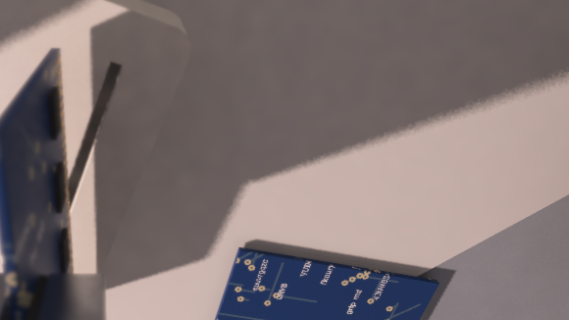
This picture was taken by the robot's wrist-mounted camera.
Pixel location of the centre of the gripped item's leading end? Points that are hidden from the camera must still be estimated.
[64, 188]
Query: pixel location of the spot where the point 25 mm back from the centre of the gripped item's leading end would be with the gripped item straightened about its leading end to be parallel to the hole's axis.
[41, 265]
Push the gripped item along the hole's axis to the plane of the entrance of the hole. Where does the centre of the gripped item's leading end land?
[67, 180]
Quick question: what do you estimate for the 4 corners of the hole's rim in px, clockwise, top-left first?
[110, 63], [121, 67], [40, 292], [31, 290]
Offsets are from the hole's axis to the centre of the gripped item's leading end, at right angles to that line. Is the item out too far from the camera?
No
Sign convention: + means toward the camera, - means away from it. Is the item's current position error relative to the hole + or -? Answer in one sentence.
The error is +.
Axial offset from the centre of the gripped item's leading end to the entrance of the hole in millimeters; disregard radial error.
3.4 mm
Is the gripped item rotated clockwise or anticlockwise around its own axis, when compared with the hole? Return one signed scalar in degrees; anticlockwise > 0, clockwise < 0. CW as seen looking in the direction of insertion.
20
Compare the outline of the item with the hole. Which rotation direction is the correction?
Clockwise
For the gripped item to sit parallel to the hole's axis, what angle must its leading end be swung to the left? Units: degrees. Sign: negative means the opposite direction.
-1
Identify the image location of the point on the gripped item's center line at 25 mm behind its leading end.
[42, 265]
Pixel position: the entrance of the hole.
[71, 190]
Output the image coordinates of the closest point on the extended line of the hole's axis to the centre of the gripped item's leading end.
[69, 198]
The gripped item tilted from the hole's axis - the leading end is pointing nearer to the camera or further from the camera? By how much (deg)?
0 degrees
